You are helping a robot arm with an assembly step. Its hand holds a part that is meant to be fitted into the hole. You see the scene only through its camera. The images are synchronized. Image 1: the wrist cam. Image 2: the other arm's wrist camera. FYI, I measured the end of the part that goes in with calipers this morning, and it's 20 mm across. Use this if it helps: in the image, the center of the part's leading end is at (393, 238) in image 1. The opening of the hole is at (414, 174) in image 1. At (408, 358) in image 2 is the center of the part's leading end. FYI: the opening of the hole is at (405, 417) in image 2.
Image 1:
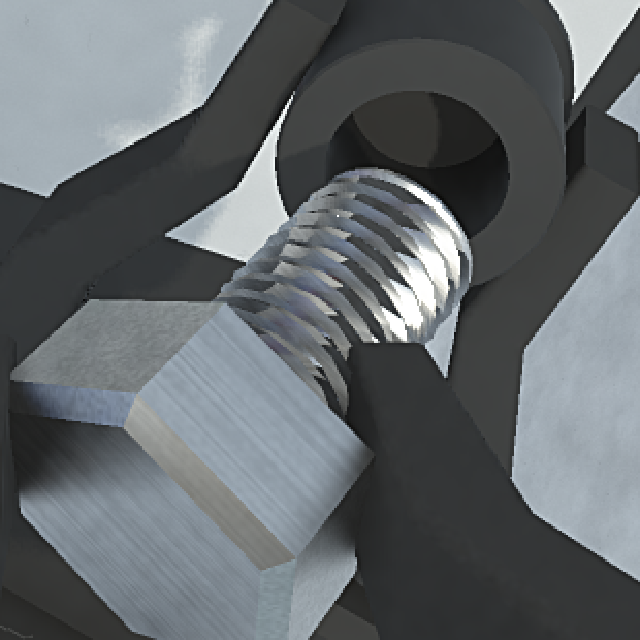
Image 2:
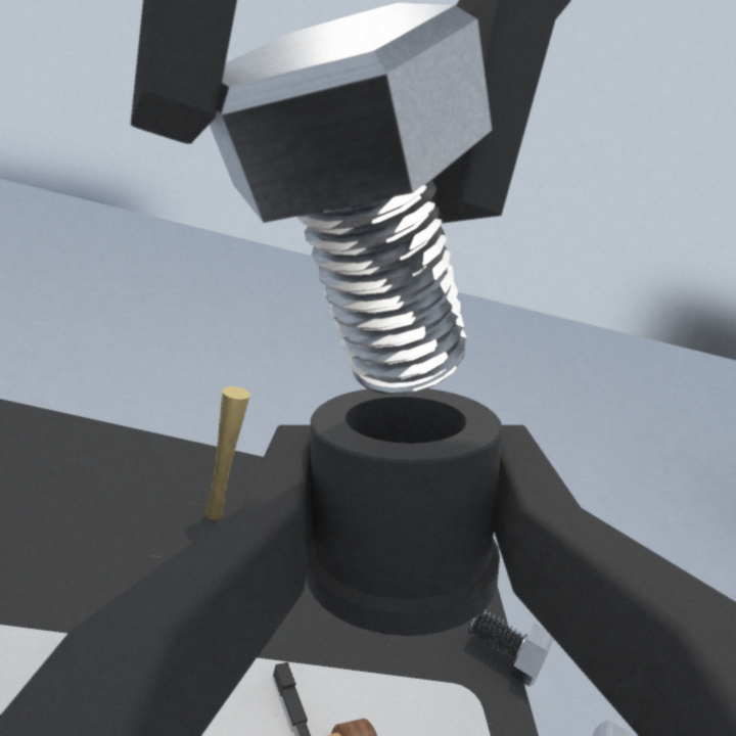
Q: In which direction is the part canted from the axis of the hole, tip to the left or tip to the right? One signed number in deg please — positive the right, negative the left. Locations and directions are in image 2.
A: 14

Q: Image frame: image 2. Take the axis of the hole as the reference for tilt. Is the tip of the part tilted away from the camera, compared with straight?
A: Yes

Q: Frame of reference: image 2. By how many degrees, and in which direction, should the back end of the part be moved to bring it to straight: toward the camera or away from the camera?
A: 21°, away from the camera

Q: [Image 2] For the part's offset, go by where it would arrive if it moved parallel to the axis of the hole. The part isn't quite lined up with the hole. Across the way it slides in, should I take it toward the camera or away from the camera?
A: away

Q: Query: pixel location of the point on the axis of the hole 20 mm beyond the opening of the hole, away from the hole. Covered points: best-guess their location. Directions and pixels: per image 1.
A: (398, 257)

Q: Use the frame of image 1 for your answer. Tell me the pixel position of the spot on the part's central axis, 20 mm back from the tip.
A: (298, 345)

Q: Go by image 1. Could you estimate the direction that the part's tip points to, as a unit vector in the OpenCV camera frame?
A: [0.62, -0.53, 0.57]

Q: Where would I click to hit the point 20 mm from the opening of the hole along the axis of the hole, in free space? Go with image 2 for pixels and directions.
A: (409, 306)

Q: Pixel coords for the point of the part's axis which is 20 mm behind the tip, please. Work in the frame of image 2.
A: (380, 252)

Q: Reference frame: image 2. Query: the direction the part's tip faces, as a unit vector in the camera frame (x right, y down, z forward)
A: [0.25, 0.77, 0.59]

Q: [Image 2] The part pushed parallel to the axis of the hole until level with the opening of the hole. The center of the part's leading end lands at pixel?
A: (406, 423)

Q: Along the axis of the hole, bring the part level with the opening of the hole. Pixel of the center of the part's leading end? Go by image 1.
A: (403, 191)

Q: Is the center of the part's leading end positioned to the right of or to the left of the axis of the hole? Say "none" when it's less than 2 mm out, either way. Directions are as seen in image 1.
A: none

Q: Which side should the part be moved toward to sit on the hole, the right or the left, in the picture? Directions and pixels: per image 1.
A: right

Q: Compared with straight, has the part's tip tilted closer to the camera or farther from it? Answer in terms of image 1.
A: Closer to the camera.

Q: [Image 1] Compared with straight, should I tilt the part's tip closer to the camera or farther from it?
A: Farther from the camera.
